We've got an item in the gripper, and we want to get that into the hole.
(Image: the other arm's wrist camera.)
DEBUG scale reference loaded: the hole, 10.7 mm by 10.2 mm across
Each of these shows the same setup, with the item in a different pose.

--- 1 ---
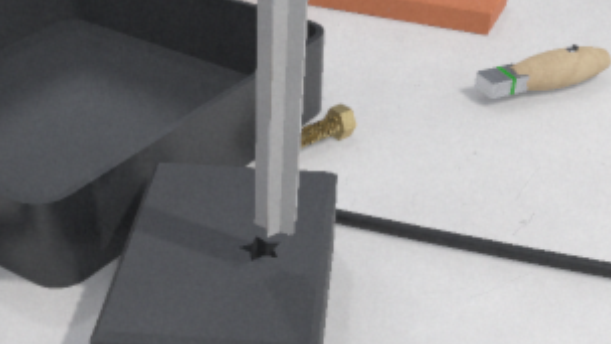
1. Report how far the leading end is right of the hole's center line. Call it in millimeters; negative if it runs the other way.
3.8

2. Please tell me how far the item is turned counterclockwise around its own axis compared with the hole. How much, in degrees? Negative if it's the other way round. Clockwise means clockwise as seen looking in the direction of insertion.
0

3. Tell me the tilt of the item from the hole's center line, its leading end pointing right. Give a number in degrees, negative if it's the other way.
-2

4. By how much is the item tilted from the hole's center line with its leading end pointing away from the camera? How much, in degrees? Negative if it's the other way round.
-1

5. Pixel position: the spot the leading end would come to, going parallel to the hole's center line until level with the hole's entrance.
[277, 263]

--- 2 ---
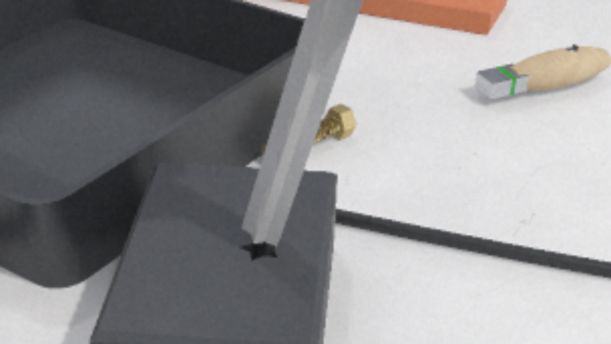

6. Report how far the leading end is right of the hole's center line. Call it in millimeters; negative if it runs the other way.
0.2

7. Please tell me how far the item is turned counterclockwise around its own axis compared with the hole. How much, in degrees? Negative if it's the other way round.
1

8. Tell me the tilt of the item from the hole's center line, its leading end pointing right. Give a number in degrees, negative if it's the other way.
-17

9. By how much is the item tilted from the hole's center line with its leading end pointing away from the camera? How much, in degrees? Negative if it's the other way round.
2

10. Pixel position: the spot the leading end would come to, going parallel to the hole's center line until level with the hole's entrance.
[261, 242]

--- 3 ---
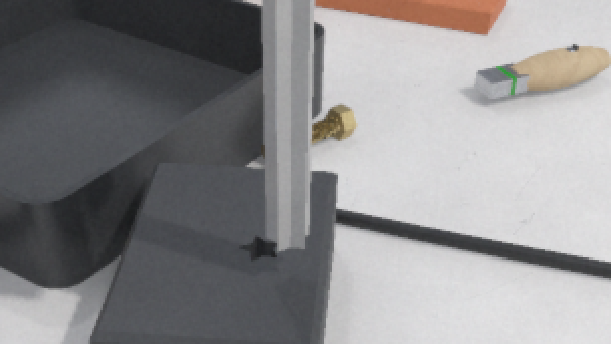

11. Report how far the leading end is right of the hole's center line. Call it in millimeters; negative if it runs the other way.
6.6

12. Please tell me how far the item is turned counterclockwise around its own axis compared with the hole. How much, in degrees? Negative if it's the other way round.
-3

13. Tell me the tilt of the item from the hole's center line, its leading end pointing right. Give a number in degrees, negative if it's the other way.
0

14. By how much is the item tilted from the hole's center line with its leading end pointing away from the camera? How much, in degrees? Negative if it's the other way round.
1

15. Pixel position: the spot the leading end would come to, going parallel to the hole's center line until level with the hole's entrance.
[288, 271]
